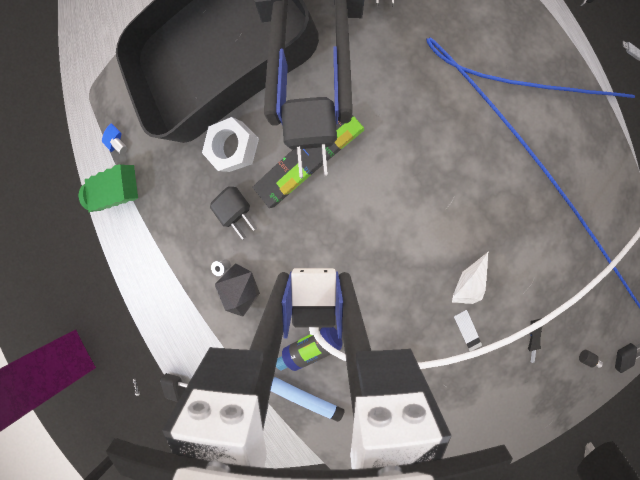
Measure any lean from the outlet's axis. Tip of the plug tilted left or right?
Right
